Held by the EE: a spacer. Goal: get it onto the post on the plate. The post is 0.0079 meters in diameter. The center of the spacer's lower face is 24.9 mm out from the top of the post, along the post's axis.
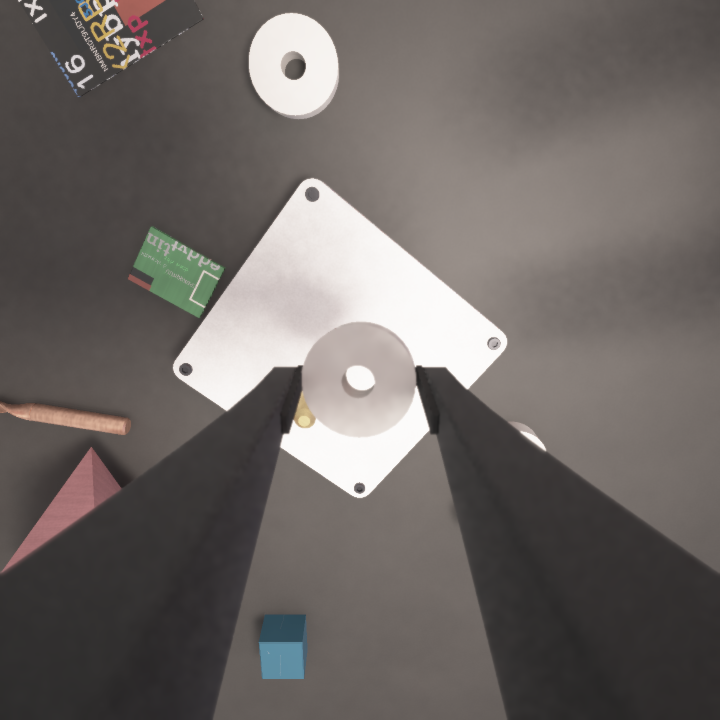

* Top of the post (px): [304, 421]
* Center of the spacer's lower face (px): [361, 375]
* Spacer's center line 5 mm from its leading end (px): [359, 378]
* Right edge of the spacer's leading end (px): [415, 384]
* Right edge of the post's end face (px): [310, 421]
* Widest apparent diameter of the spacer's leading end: 107 px
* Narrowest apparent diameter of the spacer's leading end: 104 px
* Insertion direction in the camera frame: [0.00, -0.33, 0.95]
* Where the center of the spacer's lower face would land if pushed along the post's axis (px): [361, 348]

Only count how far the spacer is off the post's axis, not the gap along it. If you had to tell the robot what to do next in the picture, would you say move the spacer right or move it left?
I'd say move it left.

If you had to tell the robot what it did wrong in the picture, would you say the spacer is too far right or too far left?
I'd say it's too far right.

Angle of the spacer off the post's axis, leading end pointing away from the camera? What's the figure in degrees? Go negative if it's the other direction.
9

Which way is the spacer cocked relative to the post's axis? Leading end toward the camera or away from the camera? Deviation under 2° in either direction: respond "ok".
Away

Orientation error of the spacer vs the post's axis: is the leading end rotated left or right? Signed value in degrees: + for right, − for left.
7

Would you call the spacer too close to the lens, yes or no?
Yes

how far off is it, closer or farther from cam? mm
closer, 29 mm
